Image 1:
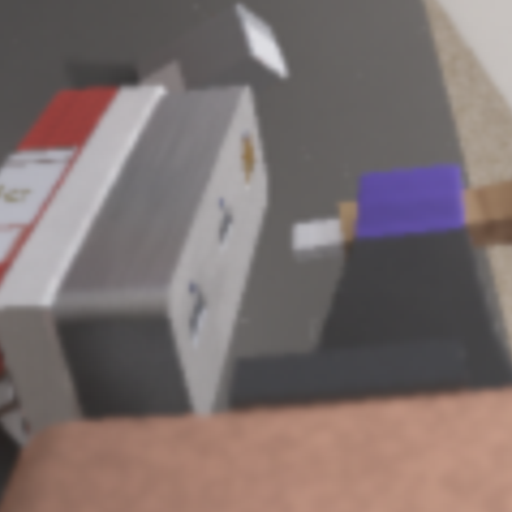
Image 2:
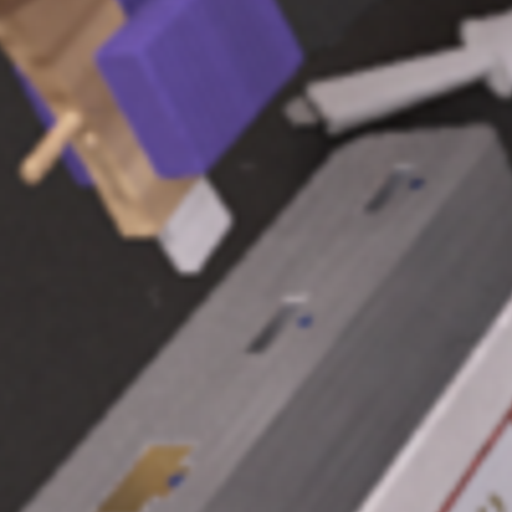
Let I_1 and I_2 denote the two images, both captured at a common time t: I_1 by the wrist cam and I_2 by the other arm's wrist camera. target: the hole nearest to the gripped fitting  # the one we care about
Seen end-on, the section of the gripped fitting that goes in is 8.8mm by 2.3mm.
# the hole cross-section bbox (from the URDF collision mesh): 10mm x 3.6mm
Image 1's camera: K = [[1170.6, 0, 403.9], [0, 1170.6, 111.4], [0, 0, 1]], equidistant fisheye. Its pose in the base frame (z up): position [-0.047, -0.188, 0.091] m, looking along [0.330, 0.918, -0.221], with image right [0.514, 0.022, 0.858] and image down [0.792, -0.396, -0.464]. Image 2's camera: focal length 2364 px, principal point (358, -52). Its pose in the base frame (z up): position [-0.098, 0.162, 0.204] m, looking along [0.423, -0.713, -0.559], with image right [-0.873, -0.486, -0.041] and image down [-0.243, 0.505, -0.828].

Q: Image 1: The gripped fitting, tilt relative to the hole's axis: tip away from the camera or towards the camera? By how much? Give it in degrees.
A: towards, 6°

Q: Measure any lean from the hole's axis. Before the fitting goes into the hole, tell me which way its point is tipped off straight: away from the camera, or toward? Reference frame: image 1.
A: Toward

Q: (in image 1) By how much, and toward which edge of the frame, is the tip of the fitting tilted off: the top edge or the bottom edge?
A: 3° toward the bottom edge

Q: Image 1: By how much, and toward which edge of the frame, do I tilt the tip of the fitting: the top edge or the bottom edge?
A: 3° toward the top edge

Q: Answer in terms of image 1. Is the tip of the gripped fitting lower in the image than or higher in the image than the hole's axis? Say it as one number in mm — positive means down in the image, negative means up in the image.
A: +3.5

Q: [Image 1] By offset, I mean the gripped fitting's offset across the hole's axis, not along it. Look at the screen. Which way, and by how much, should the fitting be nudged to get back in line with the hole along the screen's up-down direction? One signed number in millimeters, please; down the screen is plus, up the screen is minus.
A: -3.5 mm
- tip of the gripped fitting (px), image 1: (294, 242)
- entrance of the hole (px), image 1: (226, 228)
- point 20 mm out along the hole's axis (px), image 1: (338, 218)
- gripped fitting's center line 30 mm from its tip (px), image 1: (464, 218)
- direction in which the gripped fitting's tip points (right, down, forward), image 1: [-0.99, 0.14, -0.04]
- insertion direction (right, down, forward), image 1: [-0.99, 0.10, 0.06]
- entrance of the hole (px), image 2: (273, 323)
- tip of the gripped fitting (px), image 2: (206, 246)
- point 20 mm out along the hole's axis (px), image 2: (203, 185)
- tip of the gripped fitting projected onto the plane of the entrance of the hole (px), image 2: (247, 325)
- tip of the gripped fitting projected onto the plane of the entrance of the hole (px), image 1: (230, 247)

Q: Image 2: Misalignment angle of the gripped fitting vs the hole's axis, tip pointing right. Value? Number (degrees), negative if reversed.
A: +5

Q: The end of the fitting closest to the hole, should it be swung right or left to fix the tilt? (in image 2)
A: It should be swung left.
